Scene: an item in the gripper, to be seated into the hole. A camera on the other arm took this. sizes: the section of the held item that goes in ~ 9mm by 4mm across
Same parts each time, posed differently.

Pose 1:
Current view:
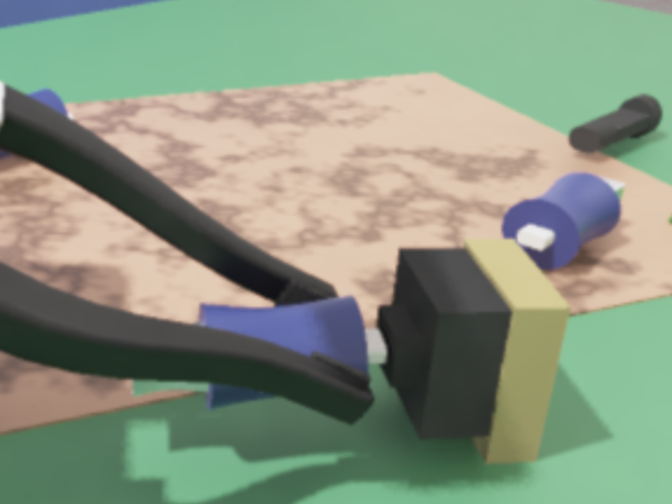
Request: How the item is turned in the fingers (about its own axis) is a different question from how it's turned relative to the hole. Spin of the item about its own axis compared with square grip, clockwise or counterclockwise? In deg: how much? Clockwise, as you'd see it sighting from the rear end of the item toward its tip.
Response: 0°

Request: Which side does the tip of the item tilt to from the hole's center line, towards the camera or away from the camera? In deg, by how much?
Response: 1° towards

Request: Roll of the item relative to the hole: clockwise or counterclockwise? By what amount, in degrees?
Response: 8° clockwise
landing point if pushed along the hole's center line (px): (390, 345)
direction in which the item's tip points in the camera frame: [0.99, -0.07, 0.15]

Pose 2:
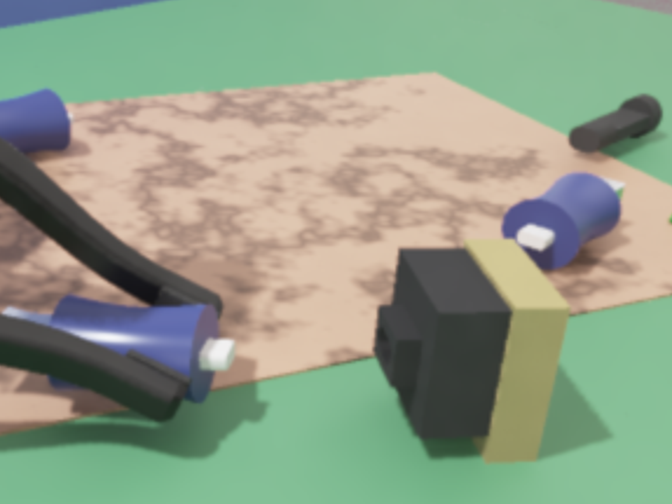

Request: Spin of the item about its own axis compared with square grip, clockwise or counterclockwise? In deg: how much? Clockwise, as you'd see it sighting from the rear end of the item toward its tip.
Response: 7° counterclockwise

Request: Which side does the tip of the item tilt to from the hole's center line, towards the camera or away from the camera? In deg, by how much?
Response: 21° towards

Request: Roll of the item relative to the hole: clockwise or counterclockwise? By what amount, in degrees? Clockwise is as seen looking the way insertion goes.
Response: 2° counterclockwise
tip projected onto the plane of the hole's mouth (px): (378, 351)
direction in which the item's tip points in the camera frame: [0.98, 0.09, -0.17]

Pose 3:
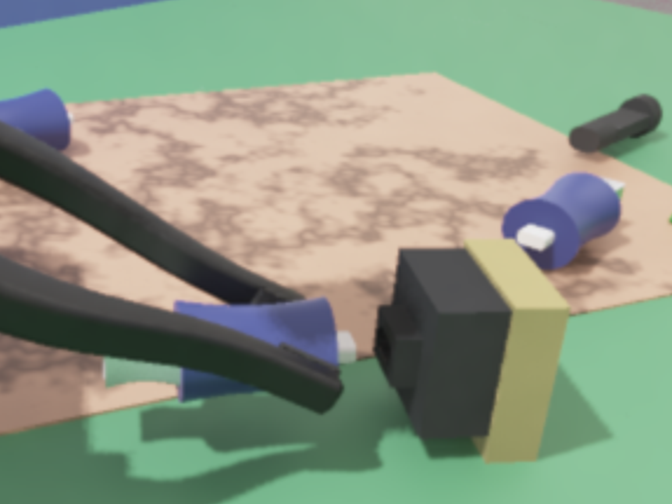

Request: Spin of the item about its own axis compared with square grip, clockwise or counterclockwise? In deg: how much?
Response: 0°

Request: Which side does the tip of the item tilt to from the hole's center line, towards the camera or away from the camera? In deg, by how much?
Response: 0°

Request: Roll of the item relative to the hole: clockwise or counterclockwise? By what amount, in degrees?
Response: 0°
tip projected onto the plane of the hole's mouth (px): (384, 345)
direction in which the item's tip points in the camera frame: [0.98, -0.04, 0.17]

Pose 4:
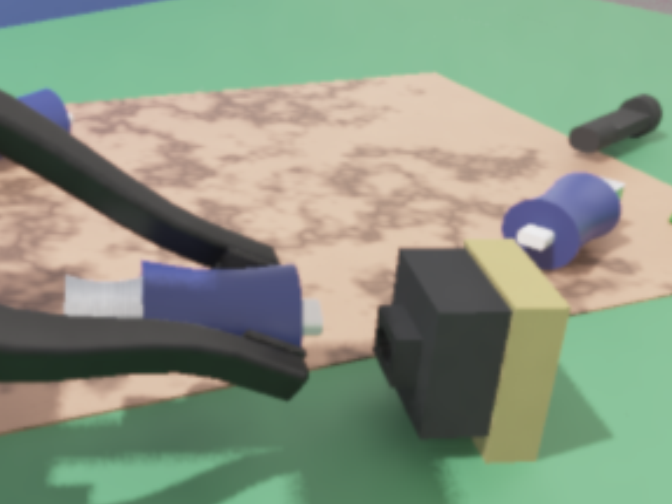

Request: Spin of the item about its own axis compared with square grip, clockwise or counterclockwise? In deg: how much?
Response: 0°

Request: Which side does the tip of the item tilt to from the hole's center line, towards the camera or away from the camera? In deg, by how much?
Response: 1° towards

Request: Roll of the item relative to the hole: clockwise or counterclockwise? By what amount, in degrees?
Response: 15° clockwise
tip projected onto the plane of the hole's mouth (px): (387, 316)
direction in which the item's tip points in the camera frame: [0.99, 0.00, 0.16]

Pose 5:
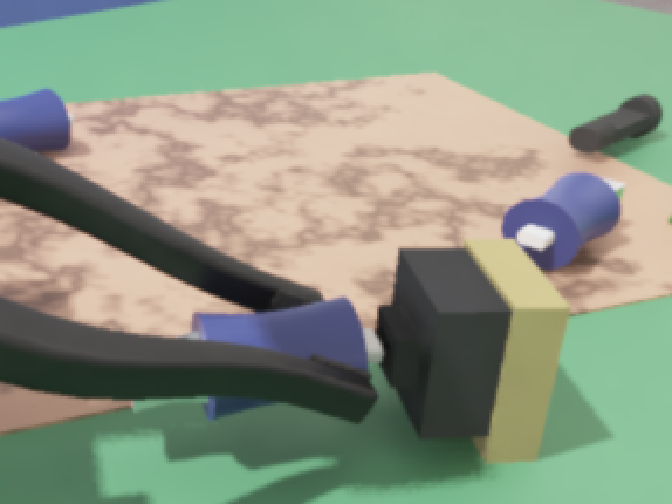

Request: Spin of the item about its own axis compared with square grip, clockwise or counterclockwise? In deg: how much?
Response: 5° clockwise

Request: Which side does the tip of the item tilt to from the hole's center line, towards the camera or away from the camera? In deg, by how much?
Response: 3° away

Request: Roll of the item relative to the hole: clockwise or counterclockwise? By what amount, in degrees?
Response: 9° clockwise
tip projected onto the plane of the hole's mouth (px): (389, 344)
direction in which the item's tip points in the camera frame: [0.97, -0.13, 0.22]

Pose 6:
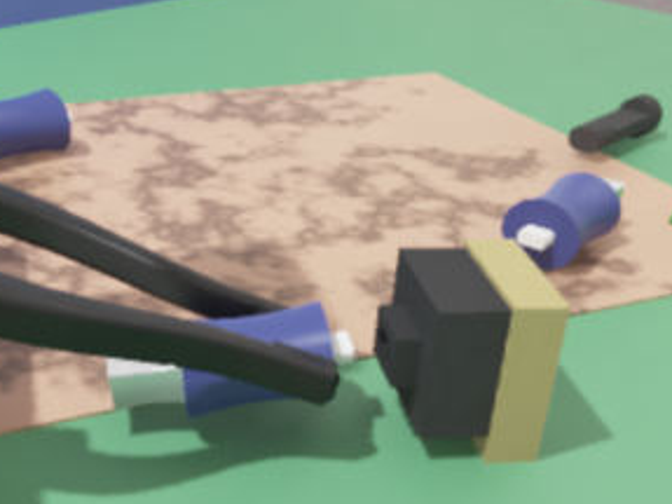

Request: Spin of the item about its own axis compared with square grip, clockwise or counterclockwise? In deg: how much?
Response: 12° clockwise

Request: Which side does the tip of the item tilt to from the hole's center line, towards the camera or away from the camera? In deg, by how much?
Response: 4° towards

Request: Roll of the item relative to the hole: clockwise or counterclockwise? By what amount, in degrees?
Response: 3° clockwise
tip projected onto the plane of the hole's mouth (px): (378, 346)
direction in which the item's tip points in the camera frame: [0.99, -0.14, 0.10]
